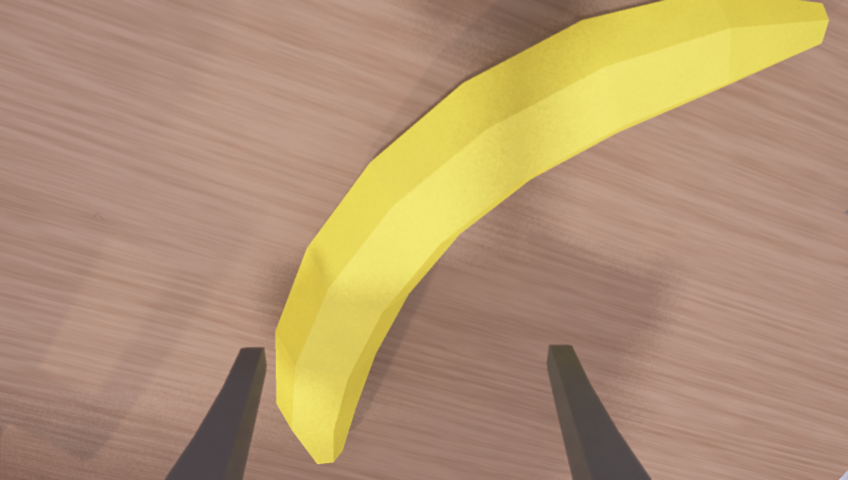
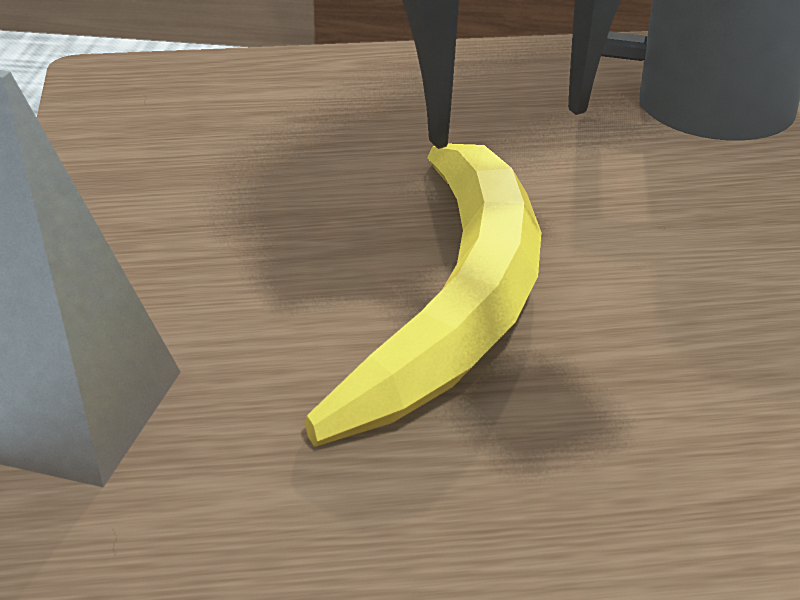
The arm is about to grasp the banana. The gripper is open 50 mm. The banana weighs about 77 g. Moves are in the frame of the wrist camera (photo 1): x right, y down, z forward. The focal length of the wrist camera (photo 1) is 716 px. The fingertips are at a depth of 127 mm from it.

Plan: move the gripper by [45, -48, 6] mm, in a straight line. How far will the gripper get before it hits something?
All the way
